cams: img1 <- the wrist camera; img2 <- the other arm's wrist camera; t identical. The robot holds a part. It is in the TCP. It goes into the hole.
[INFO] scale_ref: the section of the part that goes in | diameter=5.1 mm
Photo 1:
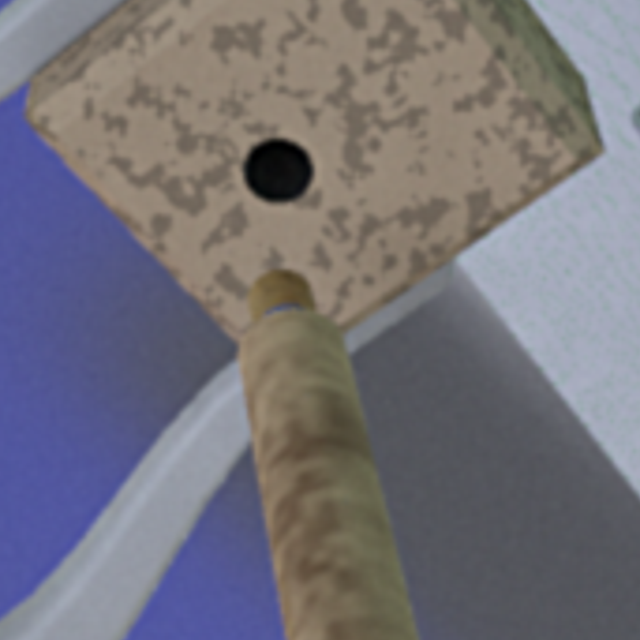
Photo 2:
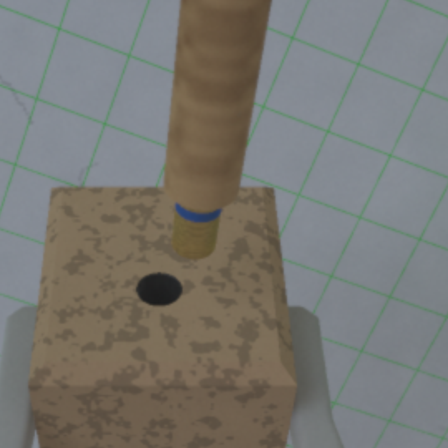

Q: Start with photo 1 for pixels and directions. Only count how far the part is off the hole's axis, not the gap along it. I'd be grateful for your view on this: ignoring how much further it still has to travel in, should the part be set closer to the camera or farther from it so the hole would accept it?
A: closer
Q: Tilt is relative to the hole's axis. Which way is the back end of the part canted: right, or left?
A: It's canted right.
